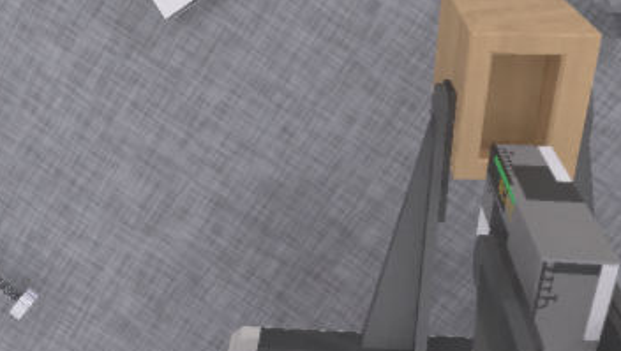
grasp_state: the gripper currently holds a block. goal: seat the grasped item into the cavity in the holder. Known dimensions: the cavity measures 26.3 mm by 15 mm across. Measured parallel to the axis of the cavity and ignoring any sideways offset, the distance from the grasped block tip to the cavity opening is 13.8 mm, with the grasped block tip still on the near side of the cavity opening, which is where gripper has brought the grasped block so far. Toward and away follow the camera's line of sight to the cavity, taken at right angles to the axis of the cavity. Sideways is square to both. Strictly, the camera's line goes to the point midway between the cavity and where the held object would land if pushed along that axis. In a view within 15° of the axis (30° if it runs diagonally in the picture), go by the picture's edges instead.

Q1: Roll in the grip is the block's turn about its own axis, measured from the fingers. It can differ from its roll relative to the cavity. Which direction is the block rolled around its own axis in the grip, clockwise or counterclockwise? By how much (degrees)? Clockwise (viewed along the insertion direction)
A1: 0 deg
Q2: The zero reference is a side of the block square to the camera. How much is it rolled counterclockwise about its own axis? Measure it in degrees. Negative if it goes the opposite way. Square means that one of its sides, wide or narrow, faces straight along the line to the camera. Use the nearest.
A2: -28
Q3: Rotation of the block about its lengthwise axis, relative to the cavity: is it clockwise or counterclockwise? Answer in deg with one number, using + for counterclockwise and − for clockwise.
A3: -1
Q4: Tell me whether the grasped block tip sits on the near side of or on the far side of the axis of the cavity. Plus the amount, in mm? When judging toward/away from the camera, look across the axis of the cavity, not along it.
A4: 11 mm to the far side
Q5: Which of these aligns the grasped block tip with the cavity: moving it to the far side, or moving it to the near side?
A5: Near side
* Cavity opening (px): [519, 110]
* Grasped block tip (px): [511, 193]
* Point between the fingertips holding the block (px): [526, 250]
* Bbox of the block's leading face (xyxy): [475, 143, 550, 239]
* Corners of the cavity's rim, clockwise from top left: [493, 54], [562, 56], [544, 162], [479, 160]
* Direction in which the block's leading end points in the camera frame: [0.08, -0.43, 0.90]
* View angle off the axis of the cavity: 27 deg
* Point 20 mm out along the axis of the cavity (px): [541, 149]
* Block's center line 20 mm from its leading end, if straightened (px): [534, 244]
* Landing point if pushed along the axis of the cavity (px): [499, 163]
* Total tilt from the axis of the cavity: 0 deg
